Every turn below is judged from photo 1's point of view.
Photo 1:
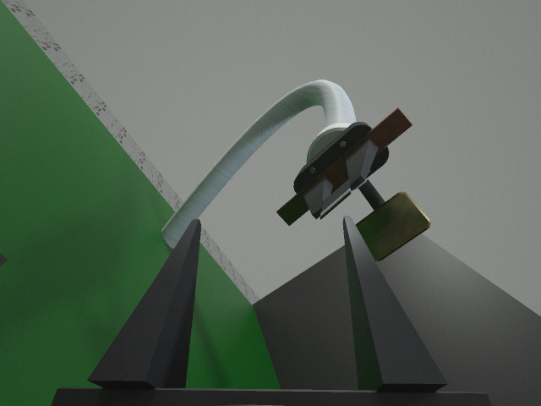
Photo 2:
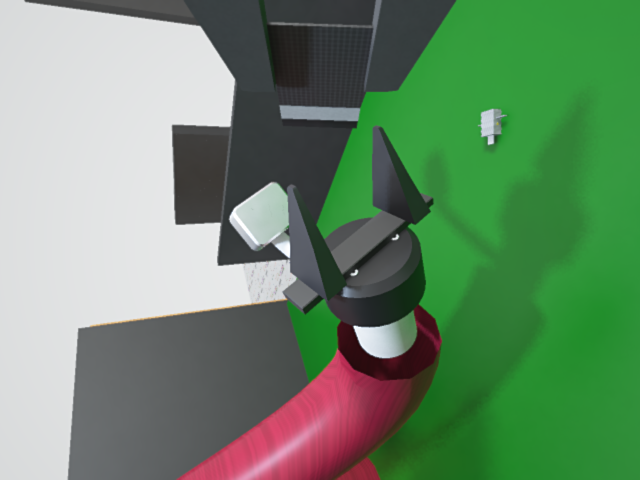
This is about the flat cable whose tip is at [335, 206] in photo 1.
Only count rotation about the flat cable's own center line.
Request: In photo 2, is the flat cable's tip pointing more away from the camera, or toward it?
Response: away

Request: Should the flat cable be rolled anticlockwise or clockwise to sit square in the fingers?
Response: clockwise
